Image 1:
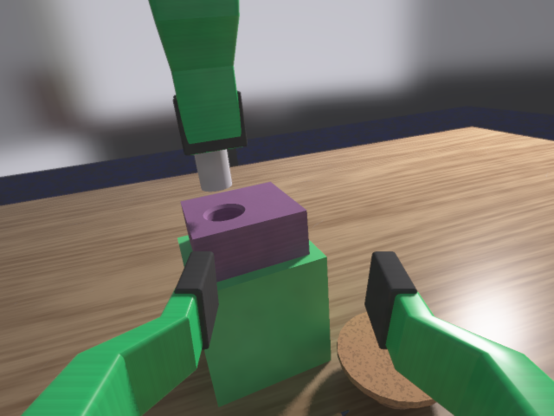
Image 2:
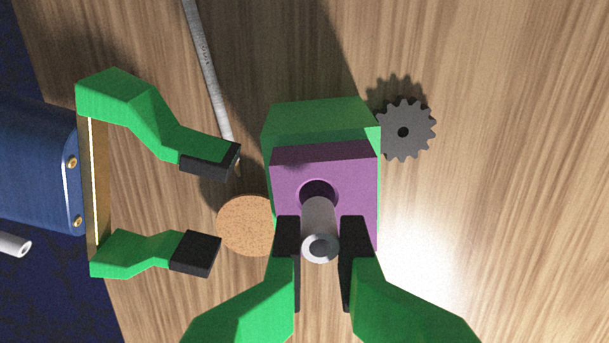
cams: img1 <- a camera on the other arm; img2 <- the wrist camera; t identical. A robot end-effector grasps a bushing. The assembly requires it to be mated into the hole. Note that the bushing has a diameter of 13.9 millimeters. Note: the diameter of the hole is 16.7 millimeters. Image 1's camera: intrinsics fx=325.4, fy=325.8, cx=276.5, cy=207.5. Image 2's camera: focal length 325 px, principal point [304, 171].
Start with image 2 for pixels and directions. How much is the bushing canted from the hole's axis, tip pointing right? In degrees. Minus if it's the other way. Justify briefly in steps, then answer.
Tip at [318, 210]
20 mm back along its center line: [319, 241]
If it were straight, that would be at [320, 241]
The difference has a component of 0.1 px left
At about 2.79 px/mm, that's 0.1 / 2.79 = 0.0 mm
Its rear end leans asin(0.0 / 20) = 0° that way
Answer: 0
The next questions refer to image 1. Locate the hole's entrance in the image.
[224, 212]
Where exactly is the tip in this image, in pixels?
[216, 186]
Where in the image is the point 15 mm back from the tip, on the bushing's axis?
[210, 153]
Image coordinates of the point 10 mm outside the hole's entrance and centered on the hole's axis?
[220, 191]
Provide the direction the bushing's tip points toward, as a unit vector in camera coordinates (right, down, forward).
[0.10, 0.91, 0.40]
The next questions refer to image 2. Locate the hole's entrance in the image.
[317, 197]
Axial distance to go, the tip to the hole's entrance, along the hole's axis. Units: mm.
13.1 mm
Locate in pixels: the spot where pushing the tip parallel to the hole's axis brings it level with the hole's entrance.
[316, 195]
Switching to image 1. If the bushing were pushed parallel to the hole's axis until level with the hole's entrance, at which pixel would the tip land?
[221, 212]
